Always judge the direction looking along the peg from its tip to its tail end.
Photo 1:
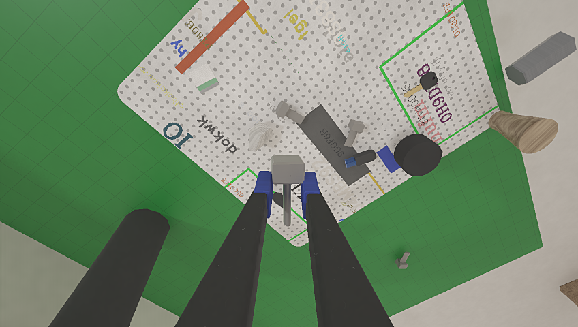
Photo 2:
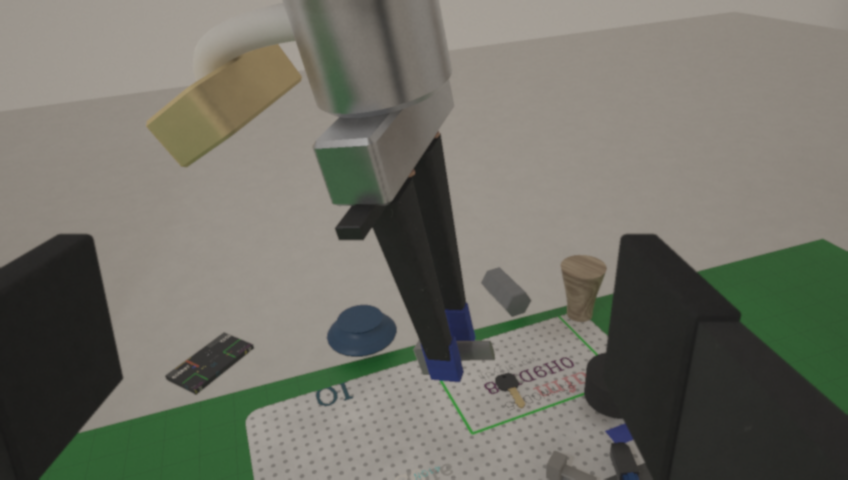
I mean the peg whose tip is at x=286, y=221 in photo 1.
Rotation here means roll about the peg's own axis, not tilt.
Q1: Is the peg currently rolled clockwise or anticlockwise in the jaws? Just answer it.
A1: Clockwise
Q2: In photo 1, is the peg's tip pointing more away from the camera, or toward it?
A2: Away
